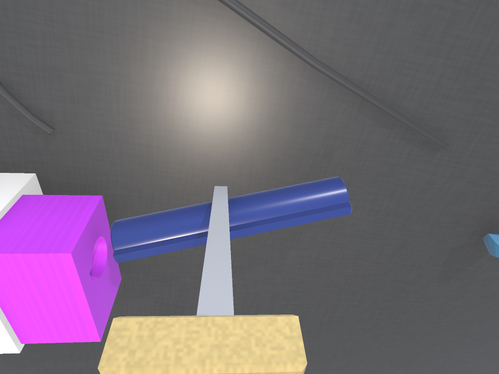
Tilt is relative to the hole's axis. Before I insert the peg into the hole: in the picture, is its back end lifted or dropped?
Lifted
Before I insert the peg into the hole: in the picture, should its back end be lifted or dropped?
Dropped
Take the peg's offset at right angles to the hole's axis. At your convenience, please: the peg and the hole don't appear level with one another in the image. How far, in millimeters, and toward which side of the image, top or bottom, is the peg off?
Toward the top, 7.4 mm
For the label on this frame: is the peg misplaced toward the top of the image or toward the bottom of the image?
Top
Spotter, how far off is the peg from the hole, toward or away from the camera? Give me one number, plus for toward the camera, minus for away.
+7.7 mm
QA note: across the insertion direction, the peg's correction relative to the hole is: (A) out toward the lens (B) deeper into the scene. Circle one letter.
B
